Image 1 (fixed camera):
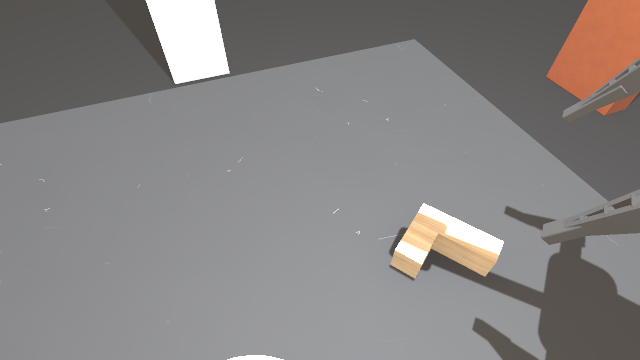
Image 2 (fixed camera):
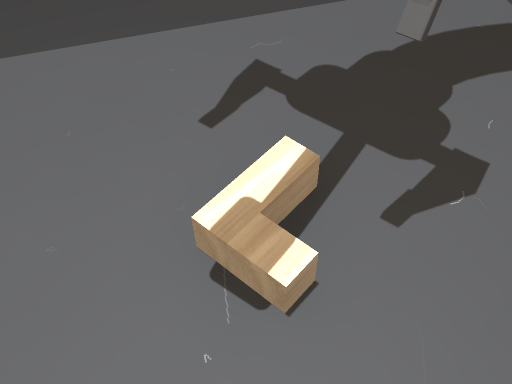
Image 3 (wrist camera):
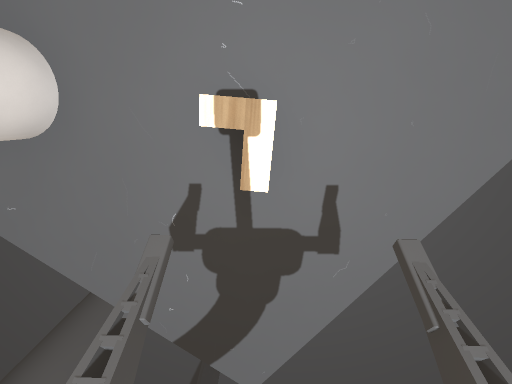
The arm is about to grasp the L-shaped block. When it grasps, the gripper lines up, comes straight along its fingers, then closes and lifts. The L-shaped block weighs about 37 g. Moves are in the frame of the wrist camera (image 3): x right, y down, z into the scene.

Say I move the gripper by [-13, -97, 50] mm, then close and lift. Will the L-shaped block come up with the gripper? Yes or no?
No

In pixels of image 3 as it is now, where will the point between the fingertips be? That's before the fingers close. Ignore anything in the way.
[256, 87]

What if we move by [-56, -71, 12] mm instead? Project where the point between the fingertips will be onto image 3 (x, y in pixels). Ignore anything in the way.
[178, 106]

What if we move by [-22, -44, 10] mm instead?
[239, 155]

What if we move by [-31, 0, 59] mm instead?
[231, 224]

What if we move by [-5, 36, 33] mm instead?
[269, 287]

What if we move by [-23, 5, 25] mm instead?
[240, 240]

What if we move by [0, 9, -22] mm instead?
[287, 273]

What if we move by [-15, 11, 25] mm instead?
[252, 249]
